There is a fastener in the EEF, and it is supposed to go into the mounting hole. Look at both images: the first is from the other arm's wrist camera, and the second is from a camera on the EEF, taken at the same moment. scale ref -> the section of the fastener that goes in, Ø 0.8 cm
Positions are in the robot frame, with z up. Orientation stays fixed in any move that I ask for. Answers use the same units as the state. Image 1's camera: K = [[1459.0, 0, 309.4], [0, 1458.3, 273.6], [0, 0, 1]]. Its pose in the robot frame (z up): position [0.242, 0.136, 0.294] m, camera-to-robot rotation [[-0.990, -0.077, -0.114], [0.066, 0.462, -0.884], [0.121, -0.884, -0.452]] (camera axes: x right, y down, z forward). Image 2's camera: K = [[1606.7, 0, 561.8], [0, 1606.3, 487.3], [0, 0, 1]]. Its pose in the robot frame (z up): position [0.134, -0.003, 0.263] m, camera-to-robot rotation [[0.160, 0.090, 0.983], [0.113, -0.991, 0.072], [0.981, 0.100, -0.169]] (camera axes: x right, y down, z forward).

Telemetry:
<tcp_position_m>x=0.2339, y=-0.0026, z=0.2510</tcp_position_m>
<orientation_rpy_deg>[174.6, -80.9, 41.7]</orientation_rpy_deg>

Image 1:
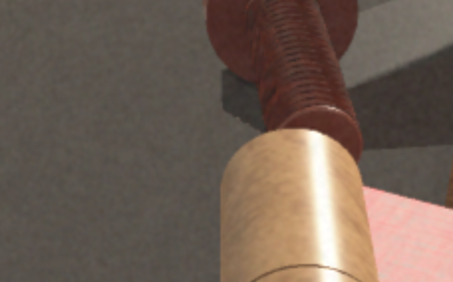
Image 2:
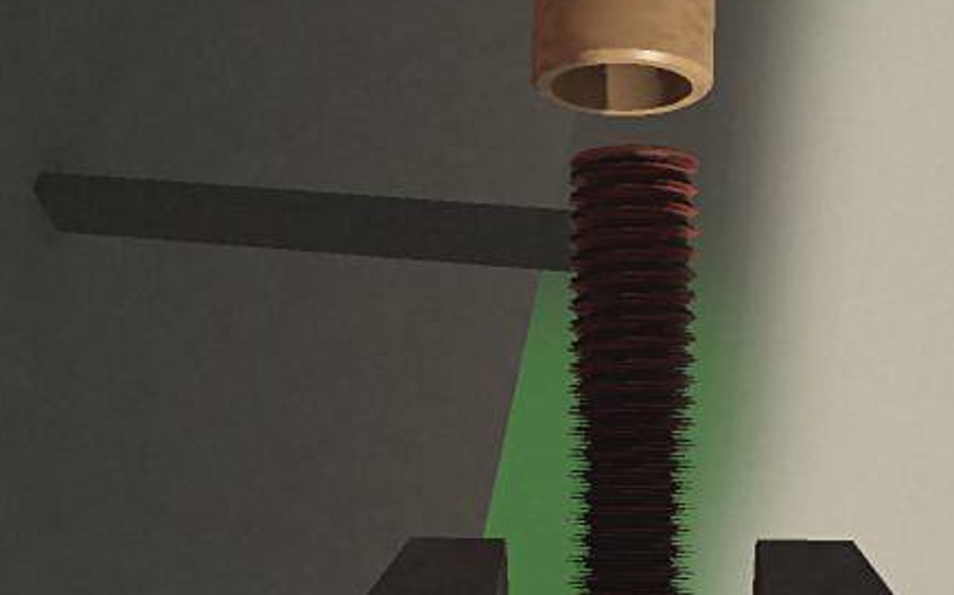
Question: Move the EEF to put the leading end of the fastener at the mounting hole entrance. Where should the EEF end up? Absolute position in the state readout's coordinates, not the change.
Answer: x=0.2362, y=0.0025, z=0.2494
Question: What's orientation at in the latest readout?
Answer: [174.6, -80.9, 41.7]
